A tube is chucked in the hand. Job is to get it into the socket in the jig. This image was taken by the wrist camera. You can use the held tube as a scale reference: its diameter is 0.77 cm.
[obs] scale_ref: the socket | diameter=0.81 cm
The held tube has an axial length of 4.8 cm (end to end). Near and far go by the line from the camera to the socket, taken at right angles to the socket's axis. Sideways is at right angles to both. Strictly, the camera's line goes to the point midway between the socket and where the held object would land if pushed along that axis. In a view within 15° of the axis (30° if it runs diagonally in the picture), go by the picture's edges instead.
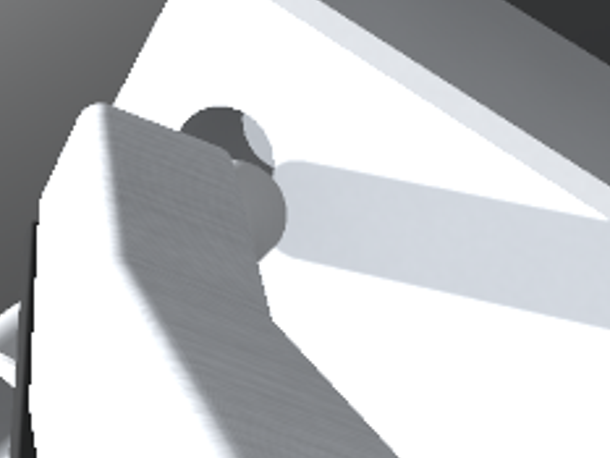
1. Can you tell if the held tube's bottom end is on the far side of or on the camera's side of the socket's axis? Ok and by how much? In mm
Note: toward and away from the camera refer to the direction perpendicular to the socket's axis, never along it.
Camera's side, 0.6 mm
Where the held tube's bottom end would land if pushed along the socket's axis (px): (255, 199)
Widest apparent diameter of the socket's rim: 108 px
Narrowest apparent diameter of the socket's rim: 97 px
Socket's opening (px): (223, 159)
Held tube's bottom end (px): (235, 211)
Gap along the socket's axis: 3.8 mm
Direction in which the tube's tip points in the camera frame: [0.34, -0.19, 0.92]
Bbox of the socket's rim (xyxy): [174, 106, 274, 211]
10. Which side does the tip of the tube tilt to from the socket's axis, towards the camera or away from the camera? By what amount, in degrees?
Away, 6 degrees
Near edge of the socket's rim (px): (266, 134)
